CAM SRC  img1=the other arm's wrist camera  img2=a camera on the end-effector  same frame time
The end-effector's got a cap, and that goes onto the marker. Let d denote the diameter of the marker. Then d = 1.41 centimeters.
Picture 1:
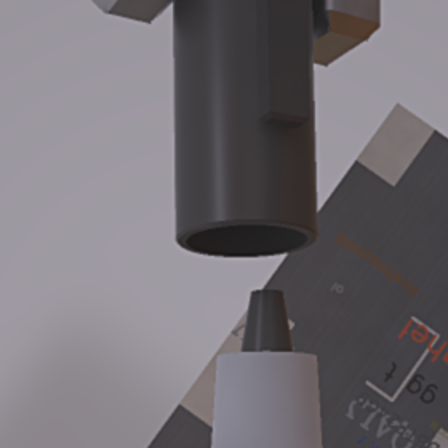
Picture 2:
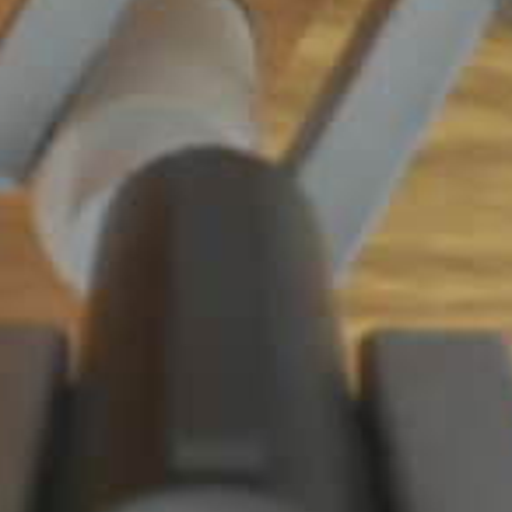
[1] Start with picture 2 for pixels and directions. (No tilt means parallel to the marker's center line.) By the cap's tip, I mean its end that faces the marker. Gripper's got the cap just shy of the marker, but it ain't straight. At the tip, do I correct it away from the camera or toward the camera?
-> Away
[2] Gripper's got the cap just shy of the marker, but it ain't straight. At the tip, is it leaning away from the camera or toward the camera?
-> Toward
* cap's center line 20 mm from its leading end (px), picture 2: [210, 355]
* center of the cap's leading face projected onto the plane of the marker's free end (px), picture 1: [246, 283]
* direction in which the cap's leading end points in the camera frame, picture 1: [0.01, 1.00, -0.10]
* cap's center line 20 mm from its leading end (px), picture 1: [243, 82]
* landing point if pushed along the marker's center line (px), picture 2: [210, 233]
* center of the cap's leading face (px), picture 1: [246, 241]
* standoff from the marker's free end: 5.1 mm
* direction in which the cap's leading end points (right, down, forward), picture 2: [0.06, -0.27, 0.96]
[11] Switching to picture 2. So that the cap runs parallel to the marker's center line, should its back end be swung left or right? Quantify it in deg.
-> left, 1°
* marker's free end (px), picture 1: [267, 292]
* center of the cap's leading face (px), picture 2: [210, 253]
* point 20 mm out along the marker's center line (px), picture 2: [129, 377]
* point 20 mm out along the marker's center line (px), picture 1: [267, 139]
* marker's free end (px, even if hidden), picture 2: [140, 284]
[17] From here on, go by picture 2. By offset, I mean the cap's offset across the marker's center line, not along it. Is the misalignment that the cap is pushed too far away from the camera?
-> No
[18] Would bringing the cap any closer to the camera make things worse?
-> Yes
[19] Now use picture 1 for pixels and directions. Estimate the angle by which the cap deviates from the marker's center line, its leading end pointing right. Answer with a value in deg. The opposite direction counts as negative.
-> +1
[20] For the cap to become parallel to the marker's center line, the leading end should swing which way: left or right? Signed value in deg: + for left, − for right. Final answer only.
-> +1
